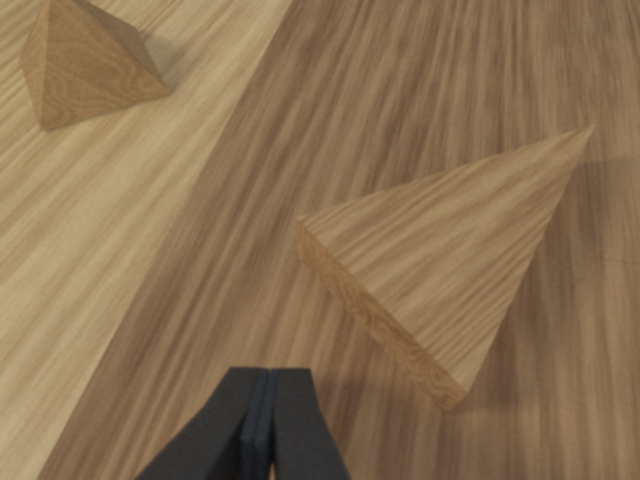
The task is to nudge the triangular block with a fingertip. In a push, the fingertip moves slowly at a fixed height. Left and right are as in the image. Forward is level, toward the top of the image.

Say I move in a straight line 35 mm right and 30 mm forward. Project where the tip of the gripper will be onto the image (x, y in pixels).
(395, 289)

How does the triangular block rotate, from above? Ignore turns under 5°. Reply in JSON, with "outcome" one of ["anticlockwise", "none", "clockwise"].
{"outcome": "none"}
